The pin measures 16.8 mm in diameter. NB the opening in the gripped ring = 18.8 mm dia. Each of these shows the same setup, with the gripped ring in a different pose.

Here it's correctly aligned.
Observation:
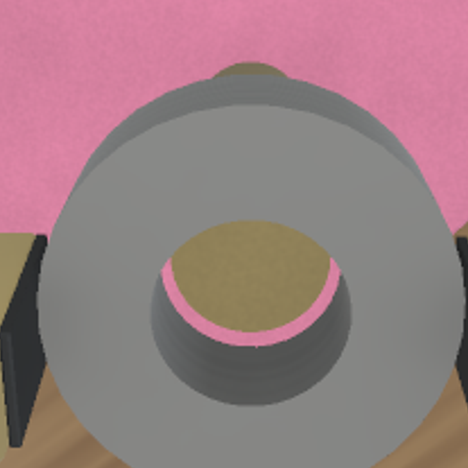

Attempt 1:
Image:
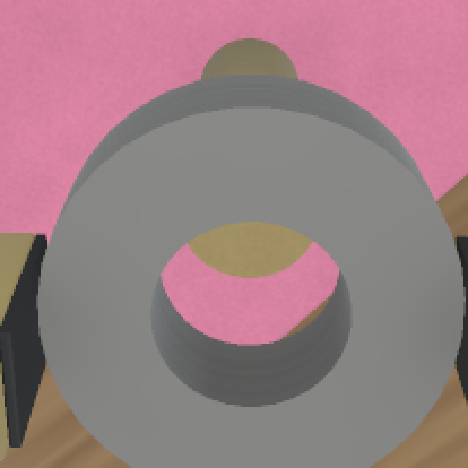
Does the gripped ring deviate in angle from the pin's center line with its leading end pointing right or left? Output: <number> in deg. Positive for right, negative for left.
-1
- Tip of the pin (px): (249, 211)
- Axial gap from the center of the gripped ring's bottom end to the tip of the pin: 17.5 mm

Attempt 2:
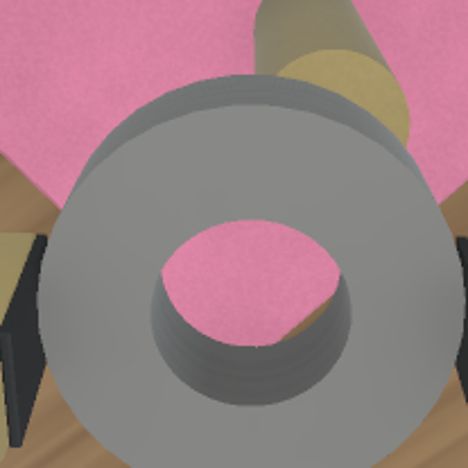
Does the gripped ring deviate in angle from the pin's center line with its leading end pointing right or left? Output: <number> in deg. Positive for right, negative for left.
0
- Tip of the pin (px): (332, 127)
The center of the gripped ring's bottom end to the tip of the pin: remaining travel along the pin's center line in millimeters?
Can't tell exactly when looking along the axis: probably 0 to 14 mm. A look from the side would settle it.
